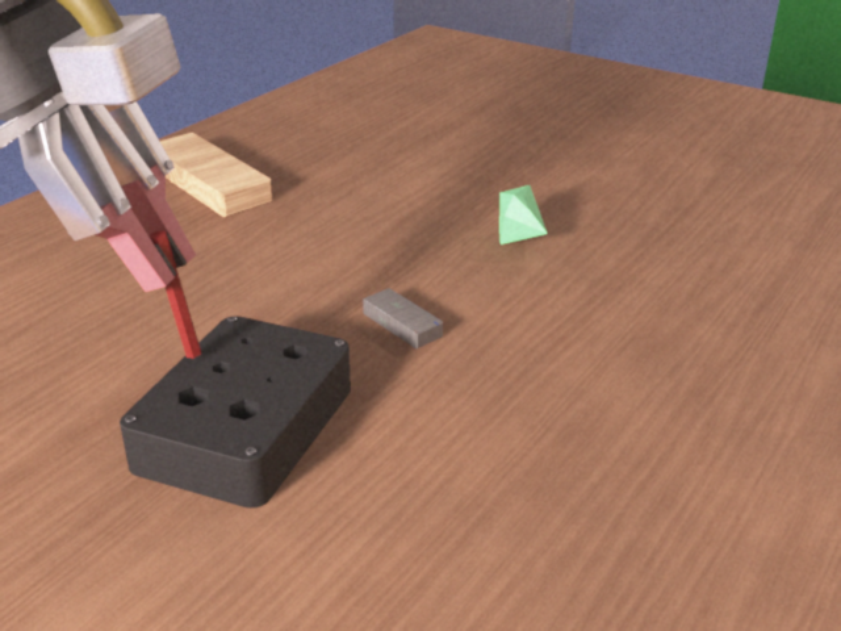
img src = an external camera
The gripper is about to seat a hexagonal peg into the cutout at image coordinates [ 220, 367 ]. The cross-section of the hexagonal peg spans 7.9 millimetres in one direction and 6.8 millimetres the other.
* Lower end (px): [193, 353]
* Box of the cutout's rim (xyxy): [212, 362, 229, 372]
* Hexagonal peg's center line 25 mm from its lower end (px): [180, 309]
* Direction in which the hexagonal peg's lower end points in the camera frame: [0.12, 0.82, 0.56]
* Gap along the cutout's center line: 3.2 mm
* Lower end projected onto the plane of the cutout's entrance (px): [194, 359]

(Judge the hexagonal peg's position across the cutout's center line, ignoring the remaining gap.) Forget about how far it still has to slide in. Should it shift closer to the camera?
Yes

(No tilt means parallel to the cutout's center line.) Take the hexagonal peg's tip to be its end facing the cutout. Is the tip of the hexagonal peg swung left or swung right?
It's swung right.

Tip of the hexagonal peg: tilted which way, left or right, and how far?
7° to the right

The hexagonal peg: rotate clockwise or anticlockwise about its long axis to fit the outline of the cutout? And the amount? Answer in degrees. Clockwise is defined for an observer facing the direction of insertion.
Can't tell exactly from this view: somewhere between 25 deg clockwise and 7 deg anticlockwise. I'd look again from closer, or from another side.
